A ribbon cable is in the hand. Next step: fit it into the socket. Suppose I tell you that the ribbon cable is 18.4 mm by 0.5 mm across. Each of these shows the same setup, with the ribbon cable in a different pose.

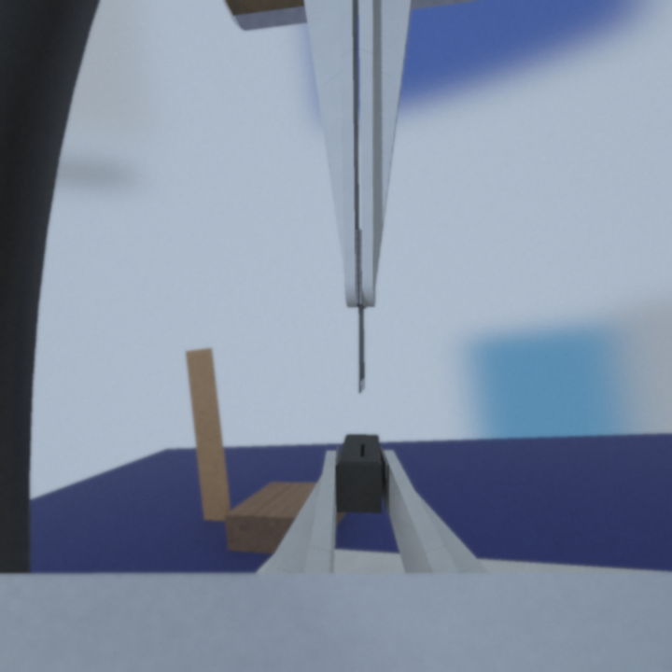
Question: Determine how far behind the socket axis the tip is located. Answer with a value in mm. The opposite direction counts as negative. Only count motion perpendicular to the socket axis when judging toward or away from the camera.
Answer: -5.1

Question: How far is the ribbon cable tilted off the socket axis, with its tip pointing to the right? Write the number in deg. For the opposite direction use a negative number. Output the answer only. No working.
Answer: 0

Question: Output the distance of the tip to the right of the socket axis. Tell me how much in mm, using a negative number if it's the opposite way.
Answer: 0.1

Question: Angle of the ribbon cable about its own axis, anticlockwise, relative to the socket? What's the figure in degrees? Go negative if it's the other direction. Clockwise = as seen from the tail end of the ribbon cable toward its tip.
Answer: -4

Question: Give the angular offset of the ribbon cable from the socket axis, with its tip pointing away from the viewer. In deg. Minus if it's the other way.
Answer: 0

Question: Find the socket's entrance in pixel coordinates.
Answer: (362, 449)

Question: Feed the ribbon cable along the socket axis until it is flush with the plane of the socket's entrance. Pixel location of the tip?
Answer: (362, 453)

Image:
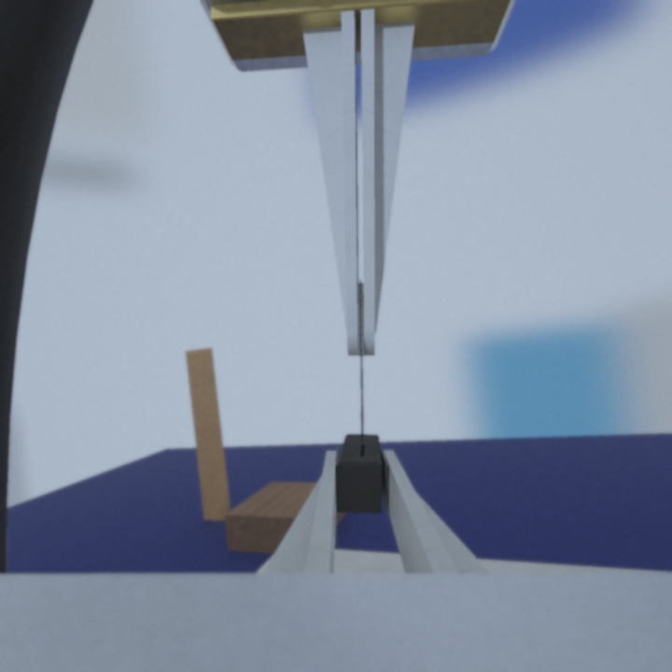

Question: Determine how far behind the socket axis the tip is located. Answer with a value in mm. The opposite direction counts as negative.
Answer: 0.0

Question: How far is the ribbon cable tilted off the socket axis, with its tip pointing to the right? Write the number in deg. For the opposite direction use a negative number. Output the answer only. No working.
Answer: 0

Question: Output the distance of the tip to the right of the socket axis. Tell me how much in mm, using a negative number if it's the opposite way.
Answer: 0.0

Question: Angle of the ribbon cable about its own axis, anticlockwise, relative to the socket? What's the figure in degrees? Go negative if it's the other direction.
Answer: 0

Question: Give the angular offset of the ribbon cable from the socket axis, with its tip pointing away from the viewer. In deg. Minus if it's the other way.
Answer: 0

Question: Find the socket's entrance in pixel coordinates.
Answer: (362, 449)

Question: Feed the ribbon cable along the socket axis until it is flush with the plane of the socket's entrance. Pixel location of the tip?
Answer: (362, 449)

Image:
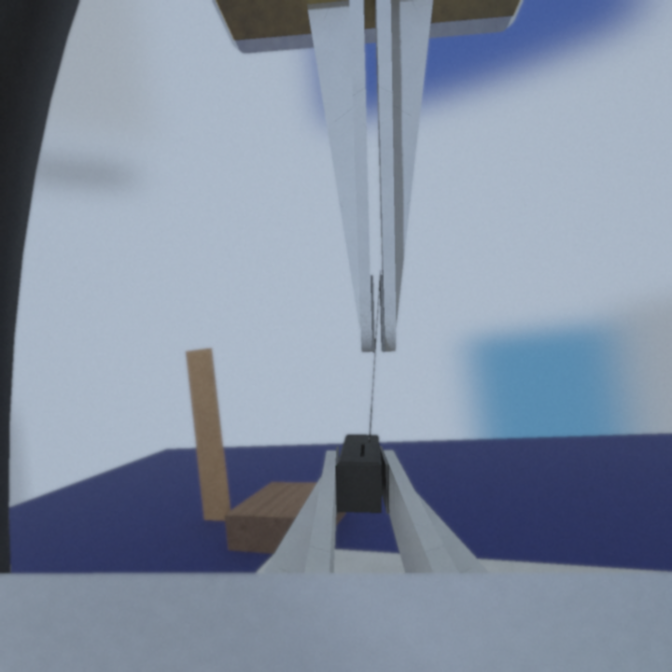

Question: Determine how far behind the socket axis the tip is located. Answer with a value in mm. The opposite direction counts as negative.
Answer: -9.8

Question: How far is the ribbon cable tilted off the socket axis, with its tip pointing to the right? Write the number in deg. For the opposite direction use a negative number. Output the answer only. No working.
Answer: -4

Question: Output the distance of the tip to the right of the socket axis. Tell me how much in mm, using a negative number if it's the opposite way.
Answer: 2.5

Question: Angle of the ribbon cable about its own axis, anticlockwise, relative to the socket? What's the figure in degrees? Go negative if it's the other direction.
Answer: 0

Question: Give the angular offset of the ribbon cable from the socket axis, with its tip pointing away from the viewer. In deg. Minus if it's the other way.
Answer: -3

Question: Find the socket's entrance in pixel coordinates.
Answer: (362, 449)

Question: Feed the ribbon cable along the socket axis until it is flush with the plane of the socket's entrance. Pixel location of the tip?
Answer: (369, 456)

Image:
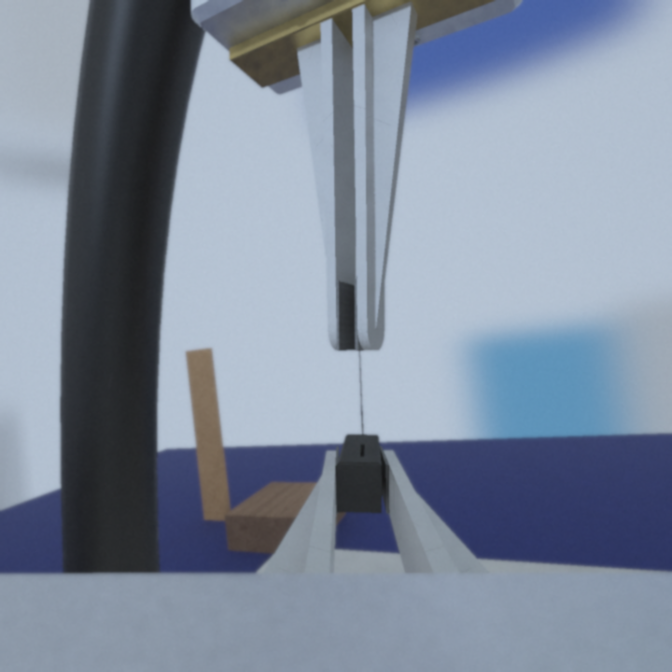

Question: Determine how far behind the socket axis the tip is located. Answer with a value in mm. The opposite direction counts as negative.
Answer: 0.0

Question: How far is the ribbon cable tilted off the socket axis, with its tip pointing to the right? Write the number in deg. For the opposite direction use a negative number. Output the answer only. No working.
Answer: 2

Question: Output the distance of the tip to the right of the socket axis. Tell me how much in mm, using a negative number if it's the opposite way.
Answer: 0.0

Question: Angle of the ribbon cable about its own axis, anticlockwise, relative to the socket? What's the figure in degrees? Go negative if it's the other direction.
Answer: 2

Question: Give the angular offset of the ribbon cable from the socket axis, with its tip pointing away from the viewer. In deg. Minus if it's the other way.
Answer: -4

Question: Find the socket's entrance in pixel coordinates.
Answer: (362, 449)

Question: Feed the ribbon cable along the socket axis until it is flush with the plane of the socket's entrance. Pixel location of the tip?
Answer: (362, 449)

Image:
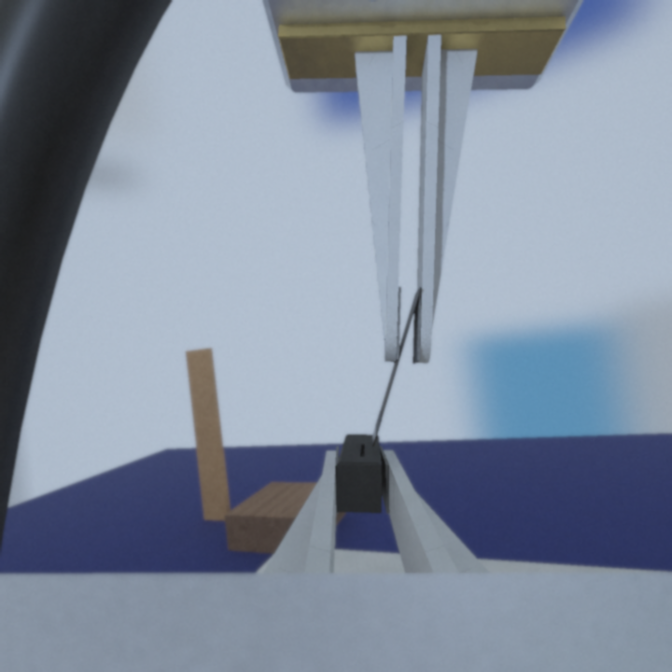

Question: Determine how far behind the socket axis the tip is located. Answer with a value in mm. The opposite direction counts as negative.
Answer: -2.4

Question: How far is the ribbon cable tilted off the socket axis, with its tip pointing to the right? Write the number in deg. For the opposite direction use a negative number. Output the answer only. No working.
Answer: -17

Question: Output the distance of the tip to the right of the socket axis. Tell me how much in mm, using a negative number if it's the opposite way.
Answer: 3.9

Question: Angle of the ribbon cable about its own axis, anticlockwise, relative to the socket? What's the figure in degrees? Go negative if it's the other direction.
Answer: 0

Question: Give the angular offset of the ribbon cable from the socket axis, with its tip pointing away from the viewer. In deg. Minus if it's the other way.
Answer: 0

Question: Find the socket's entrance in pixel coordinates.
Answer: (362, 449)

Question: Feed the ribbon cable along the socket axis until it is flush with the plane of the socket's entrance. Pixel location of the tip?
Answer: (373, 451)

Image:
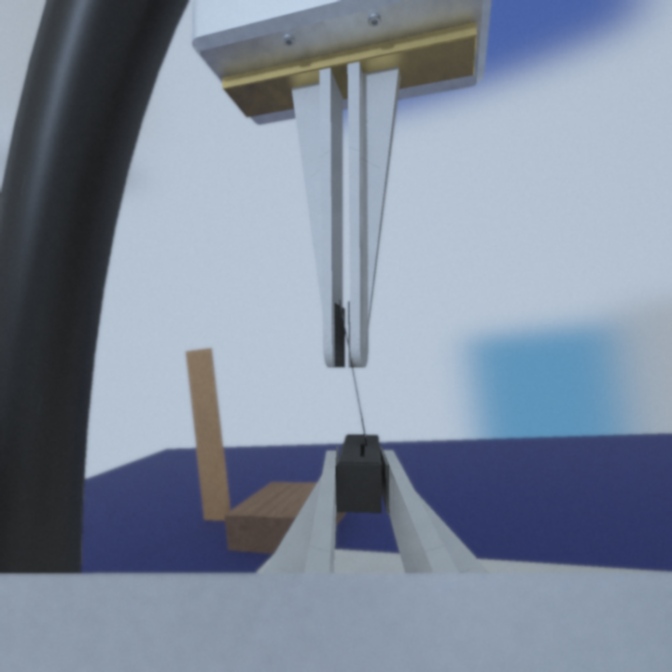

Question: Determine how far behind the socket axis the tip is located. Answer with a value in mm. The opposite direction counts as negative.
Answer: 13.6

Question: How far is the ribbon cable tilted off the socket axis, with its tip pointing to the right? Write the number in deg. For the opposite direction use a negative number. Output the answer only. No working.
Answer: 10

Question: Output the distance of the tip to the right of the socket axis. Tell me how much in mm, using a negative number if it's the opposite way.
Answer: 1.4

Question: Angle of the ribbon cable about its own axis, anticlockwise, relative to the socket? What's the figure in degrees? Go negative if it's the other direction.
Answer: 2

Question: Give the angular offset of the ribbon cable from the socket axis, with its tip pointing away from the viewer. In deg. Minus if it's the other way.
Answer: 0

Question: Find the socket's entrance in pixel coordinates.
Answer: (362, 449)

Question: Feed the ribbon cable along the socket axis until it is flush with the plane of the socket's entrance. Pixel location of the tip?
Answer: (366, 441)

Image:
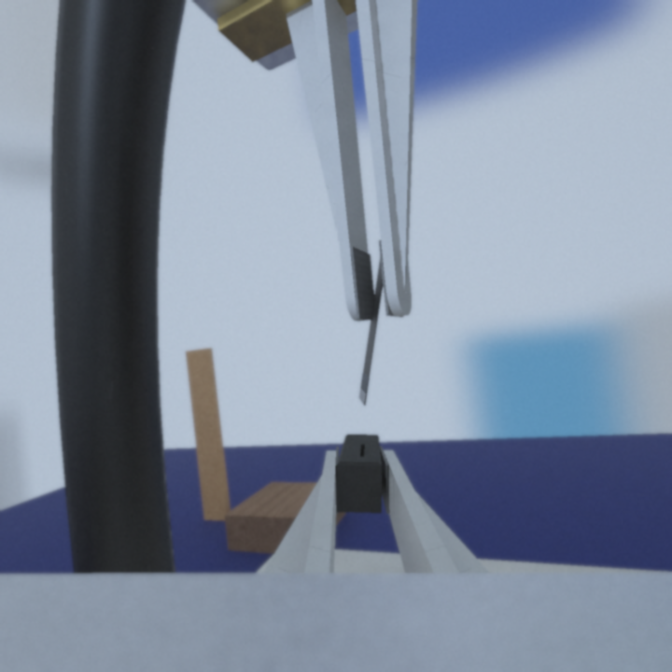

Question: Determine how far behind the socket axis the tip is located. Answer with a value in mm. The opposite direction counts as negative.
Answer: -3.4

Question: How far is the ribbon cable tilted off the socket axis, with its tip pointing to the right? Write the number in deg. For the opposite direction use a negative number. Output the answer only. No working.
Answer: -9

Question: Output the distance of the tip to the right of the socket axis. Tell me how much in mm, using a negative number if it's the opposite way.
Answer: -0.1

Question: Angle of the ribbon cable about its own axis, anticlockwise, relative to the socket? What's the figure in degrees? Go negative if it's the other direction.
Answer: 8

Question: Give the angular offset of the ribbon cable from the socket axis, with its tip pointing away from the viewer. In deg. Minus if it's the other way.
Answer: 1

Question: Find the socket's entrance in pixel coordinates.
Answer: (362, 449)

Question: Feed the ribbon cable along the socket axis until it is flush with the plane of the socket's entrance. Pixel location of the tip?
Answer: (362, 452)

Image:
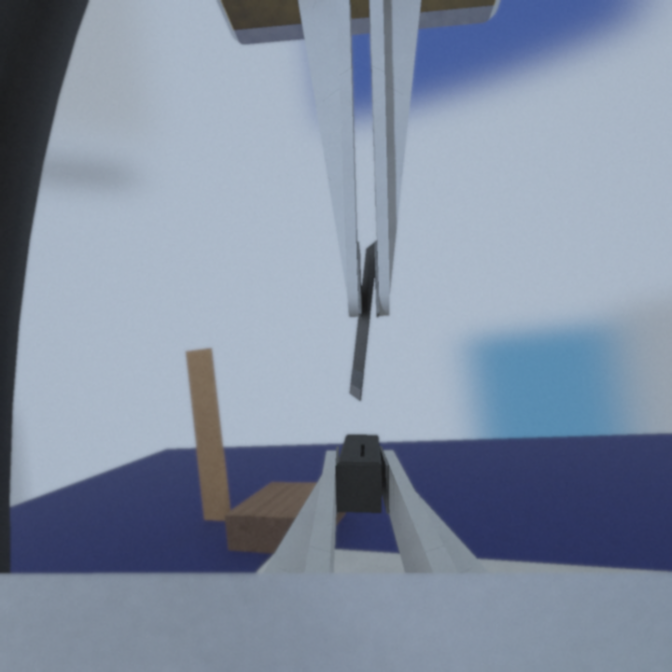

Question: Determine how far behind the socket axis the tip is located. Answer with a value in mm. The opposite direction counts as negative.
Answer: -1.0

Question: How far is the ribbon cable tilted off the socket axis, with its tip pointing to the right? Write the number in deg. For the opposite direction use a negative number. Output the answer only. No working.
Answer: -7

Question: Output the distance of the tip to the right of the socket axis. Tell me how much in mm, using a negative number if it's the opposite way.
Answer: -2.7

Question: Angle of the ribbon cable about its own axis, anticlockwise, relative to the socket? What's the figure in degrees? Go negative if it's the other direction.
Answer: 15

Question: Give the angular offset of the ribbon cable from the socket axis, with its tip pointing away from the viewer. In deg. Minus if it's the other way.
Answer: 1

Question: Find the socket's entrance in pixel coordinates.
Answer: (362, 449)

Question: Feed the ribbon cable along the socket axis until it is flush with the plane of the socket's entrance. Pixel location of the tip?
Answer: (355, 450)
